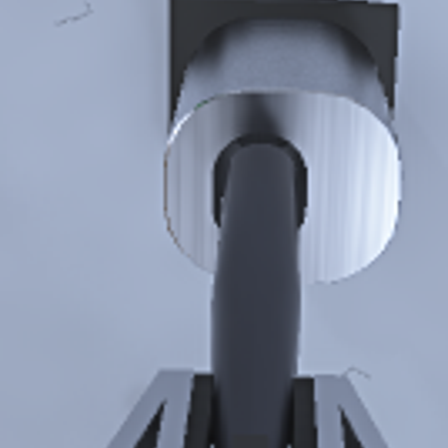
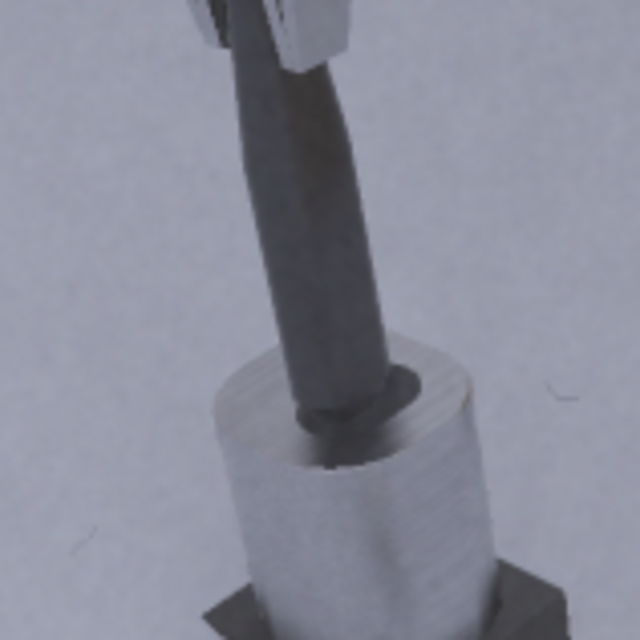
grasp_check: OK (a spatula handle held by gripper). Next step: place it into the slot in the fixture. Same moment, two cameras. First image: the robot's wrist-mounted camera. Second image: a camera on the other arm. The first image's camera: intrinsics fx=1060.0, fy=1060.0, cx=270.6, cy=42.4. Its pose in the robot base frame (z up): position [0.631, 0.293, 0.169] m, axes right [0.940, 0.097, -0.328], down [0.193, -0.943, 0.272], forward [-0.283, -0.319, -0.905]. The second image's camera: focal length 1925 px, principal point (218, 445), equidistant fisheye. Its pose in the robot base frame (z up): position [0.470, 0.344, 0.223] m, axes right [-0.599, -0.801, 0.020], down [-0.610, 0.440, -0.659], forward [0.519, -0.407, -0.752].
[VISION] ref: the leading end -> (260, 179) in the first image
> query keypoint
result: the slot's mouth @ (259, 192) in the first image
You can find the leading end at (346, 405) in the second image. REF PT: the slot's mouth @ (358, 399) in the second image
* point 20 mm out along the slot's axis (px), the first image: (256, 263)
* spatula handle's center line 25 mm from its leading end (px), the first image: (257, 268)
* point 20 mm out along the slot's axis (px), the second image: (333, 266)
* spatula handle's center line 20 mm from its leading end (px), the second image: (320, 272)
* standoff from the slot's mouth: 0.2 mm
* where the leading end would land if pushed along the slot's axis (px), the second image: (346, 406)
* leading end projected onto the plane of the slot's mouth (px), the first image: (260, 178)
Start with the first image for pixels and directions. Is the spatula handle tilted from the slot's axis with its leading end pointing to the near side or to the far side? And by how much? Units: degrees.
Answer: 0°
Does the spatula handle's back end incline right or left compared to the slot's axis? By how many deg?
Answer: 0°
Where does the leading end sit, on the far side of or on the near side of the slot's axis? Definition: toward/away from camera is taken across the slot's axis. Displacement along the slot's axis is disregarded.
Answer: near side
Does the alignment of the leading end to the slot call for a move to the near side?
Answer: no
